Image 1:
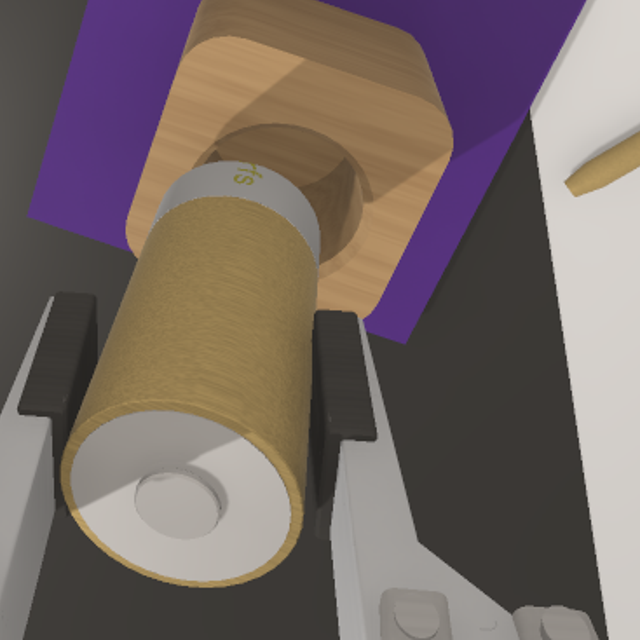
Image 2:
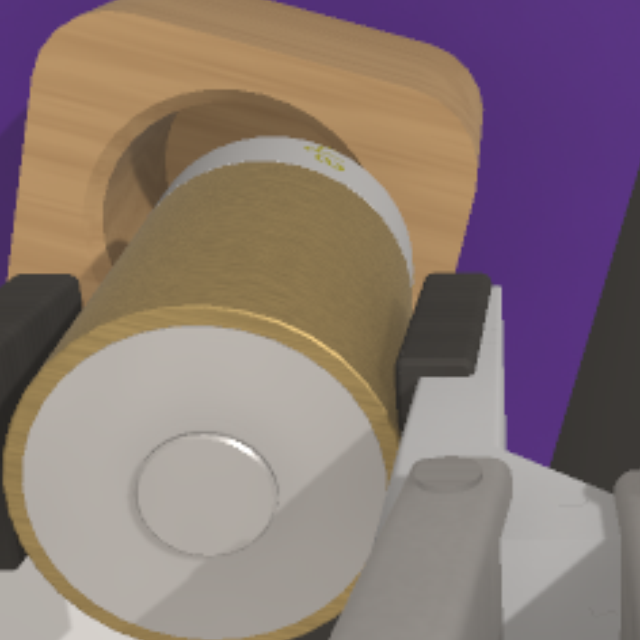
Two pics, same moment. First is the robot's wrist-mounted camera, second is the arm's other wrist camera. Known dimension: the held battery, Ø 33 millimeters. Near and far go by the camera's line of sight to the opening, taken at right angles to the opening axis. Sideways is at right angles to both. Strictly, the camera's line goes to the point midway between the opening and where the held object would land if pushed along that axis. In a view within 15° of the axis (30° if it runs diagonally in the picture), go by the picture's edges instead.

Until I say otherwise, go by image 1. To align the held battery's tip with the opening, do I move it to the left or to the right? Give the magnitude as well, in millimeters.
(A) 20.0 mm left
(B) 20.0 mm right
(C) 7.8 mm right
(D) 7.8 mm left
C

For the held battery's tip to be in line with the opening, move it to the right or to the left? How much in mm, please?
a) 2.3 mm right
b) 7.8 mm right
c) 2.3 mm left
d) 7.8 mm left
b

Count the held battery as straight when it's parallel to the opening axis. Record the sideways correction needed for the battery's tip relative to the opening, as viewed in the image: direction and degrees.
Left, 3°
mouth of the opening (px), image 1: (277, 207)
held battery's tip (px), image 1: (237, 232)
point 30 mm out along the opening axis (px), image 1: (273, 302)
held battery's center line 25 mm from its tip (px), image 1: (218, 316)
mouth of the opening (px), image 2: (236, 238)
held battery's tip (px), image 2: (282, 264)
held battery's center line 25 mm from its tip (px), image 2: (259, 335)
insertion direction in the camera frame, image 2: [-0.06, -0.38, 0.92]
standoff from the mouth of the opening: 10.6 mm
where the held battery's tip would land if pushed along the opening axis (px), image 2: (295, 239)
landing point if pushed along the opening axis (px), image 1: (240, 203)

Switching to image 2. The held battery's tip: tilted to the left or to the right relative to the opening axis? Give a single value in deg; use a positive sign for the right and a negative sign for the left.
-3

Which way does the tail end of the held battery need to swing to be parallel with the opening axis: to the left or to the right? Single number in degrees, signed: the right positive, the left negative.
-3
